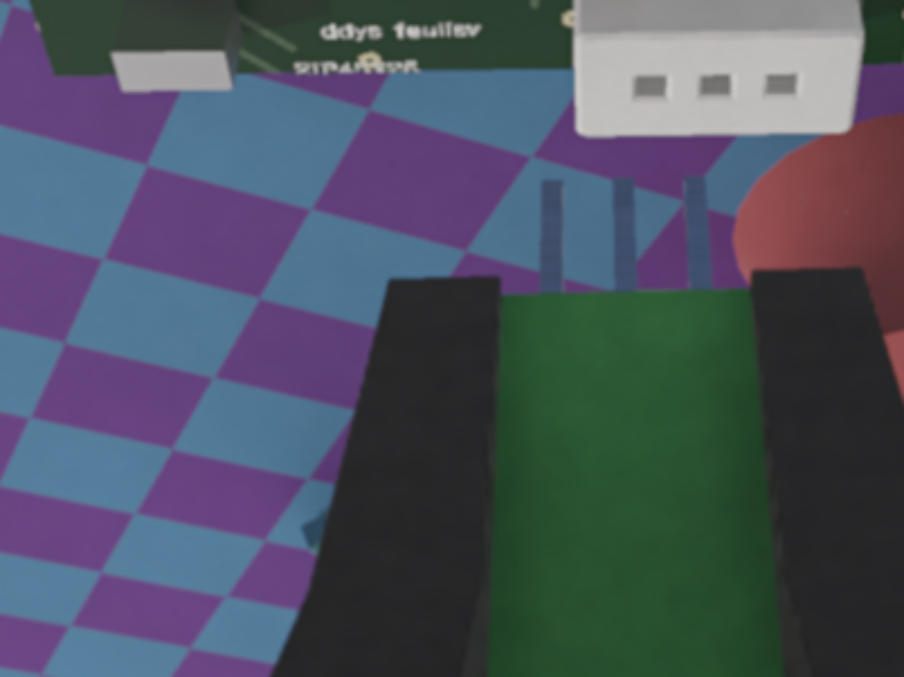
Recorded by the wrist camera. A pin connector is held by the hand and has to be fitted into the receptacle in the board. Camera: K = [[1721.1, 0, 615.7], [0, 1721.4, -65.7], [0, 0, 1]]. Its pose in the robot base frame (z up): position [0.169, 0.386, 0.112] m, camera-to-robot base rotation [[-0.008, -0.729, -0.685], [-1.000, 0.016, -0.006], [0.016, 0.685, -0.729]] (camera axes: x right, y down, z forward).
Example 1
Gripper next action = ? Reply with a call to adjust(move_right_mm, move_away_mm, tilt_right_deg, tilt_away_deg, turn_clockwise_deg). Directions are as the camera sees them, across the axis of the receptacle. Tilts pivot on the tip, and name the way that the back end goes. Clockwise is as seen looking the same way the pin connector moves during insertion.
adjust(7.3, 3.1, 0, 0, 1)
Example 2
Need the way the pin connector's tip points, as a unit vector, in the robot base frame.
[0.00, 0.00, -1.00]
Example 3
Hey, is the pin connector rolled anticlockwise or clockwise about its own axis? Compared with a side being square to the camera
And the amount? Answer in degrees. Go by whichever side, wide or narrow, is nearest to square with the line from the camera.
0°
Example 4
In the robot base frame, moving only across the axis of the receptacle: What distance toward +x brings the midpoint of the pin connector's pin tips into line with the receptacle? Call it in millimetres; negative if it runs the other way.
-3
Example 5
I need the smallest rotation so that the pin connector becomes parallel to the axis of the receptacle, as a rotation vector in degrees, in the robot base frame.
[0, 0, 0]
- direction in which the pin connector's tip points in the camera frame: [-0.02, -0.68, 0.73]
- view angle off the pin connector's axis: 51°
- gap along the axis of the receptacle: 11 mm
